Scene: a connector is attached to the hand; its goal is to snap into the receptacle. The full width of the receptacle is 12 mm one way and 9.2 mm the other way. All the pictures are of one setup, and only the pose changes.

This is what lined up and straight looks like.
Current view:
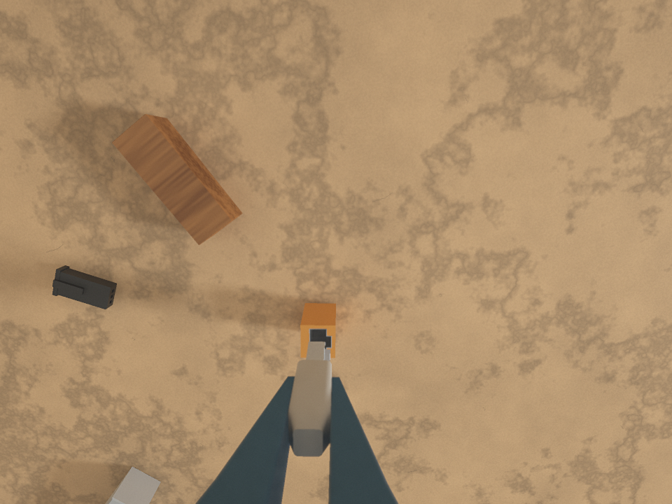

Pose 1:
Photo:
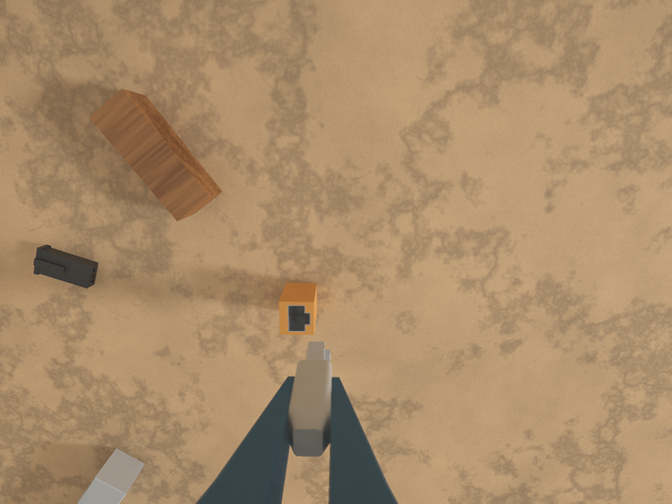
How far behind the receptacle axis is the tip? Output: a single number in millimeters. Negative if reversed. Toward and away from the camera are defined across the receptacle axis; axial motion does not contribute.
+7.7
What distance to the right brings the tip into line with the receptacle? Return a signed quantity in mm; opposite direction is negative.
-10.8
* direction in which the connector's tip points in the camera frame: [0.00, -0.27, 0.96]

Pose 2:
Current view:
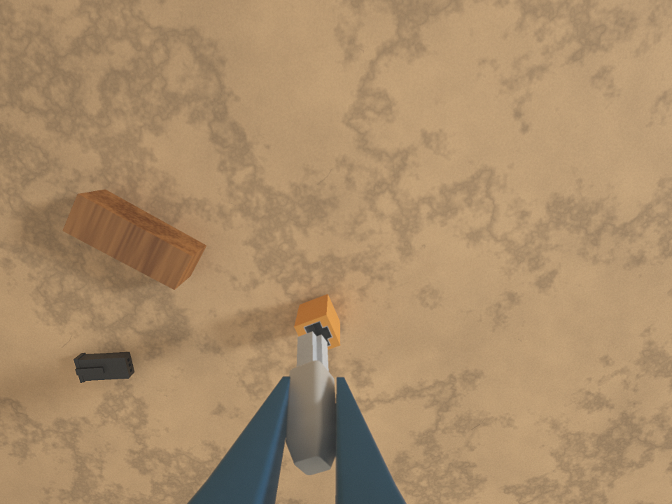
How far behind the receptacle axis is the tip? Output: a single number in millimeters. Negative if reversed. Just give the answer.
-3.5
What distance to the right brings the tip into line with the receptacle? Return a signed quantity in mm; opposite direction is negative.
+1.9
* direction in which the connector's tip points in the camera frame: [-0.06, -0.57, 0.82]

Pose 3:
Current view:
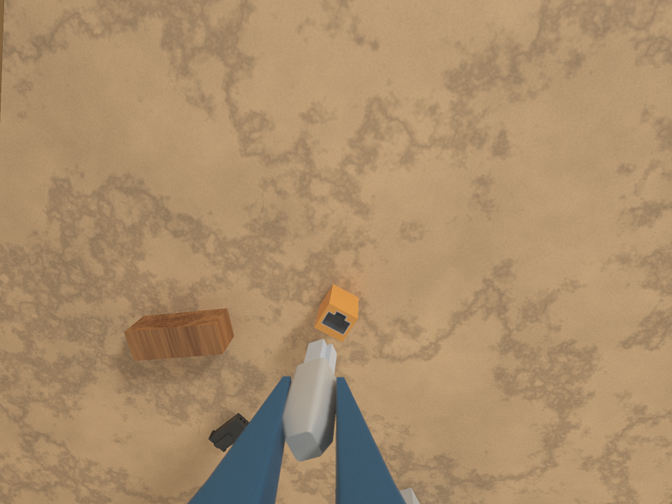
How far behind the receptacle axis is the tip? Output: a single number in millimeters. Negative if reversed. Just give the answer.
-1.7
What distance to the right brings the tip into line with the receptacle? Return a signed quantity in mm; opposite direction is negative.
+3.9
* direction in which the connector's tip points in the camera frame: [0.08, -0.31, 0.95]

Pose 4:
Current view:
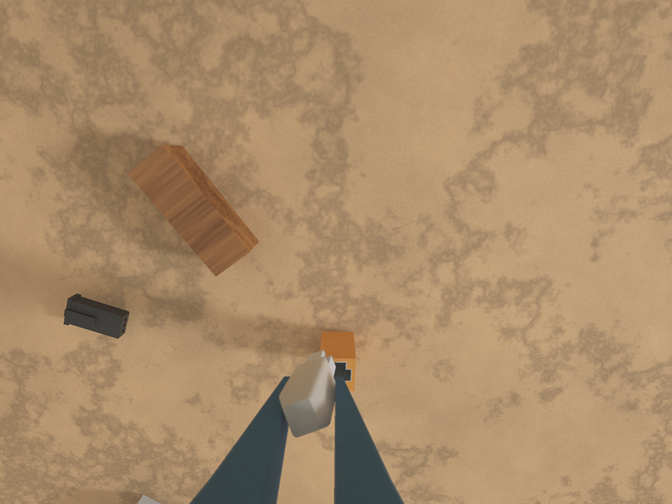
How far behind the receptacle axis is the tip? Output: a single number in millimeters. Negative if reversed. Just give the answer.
-6.0
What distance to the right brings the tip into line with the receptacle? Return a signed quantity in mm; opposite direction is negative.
+6.9
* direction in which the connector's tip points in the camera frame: [0.08, 0.00, 1.00]

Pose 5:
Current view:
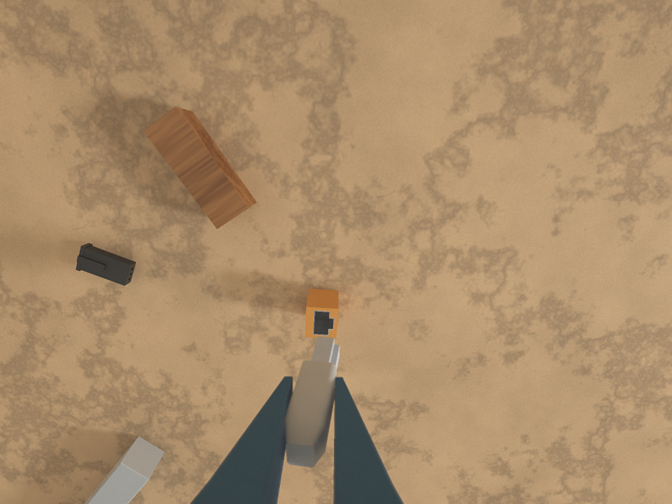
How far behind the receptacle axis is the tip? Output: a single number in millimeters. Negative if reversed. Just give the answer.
-2.3
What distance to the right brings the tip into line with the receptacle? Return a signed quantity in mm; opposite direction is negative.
-2.9
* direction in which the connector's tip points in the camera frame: [0.14, -0.43, 0.89]

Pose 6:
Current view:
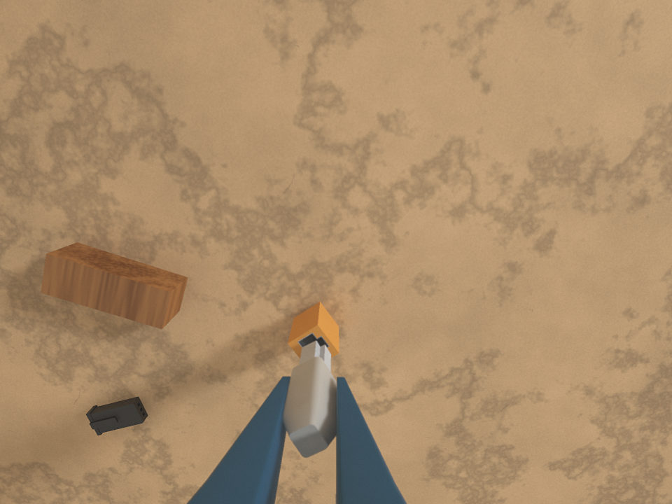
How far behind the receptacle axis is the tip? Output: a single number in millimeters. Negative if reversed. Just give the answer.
+1.0
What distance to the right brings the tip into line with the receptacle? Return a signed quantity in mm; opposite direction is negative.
-1.3
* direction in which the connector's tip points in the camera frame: [-0.01, -0.25, 0.97]

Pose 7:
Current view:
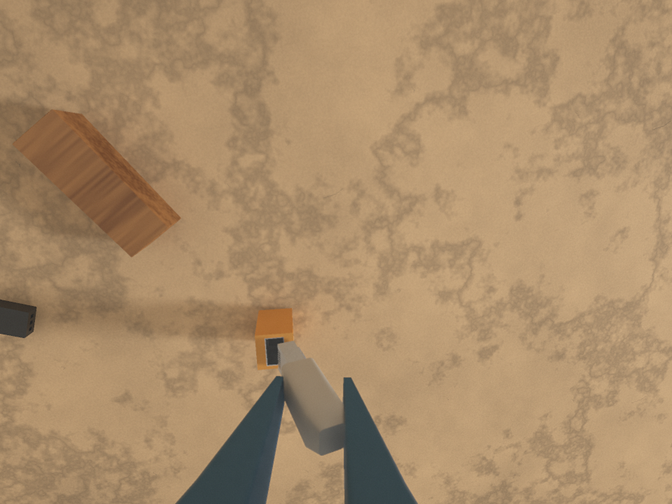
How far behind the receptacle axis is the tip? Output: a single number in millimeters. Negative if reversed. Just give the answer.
+0.4
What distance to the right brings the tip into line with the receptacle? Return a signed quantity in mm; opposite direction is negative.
-4.3
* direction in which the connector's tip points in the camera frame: [-0.41, -0.28, 0.87]
